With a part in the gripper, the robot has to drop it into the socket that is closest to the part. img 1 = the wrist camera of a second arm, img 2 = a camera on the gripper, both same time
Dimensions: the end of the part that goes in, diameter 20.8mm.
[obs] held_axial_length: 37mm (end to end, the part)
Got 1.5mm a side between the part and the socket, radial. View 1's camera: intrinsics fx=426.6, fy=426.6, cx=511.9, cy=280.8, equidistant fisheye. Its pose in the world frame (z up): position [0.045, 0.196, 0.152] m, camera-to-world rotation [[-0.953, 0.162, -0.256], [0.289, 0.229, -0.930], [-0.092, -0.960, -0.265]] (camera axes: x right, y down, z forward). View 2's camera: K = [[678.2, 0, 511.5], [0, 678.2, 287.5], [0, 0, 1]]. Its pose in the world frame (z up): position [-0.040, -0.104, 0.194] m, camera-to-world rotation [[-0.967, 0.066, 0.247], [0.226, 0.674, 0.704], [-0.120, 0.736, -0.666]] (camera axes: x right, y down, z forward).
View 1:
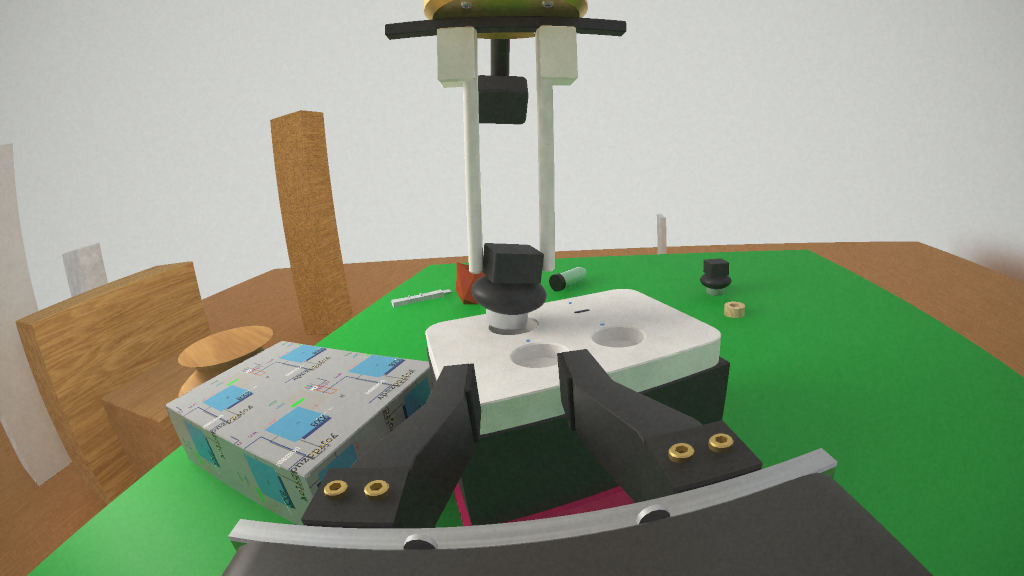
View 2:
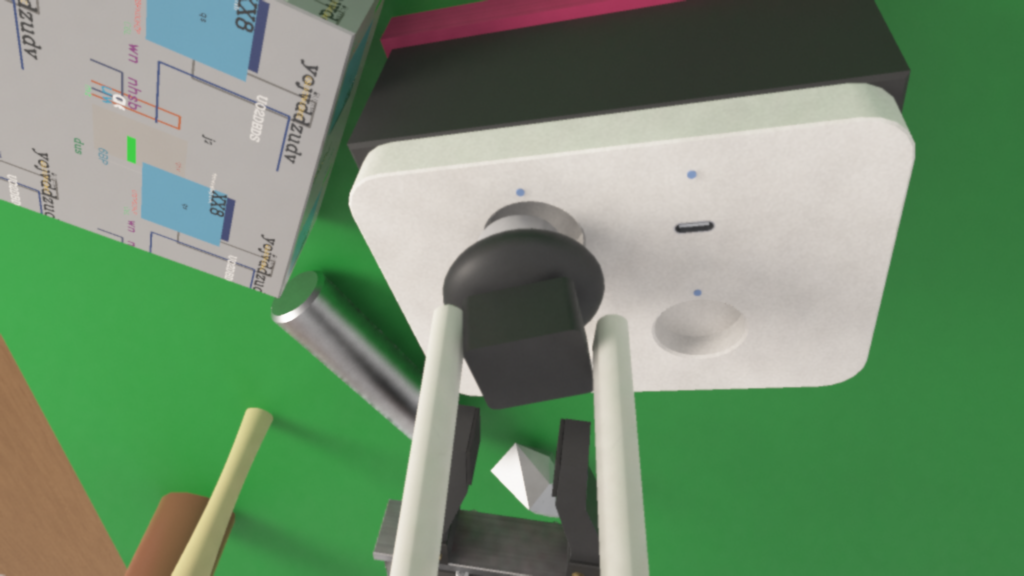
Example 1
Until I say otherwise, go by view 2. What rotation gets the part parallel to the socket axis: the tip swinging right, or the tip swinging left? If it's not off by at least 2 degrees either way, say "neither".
right
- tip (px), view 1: (506, 322)
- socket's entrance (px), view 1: (513, 325)
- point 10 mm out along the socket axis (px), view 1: (511, 306)
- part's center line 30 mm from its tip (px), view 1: (511, 263)
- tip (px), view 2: (518, 245)
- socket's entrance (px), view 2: (534, 240)
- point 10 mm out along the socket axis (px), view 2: (529, 270)
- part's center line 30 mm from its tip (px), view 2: (529, 345)
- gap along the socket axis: 0.0020 m
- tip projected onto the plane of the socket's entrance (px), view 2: (519, 239)
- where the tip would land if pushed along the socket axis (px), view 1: (506, 325)
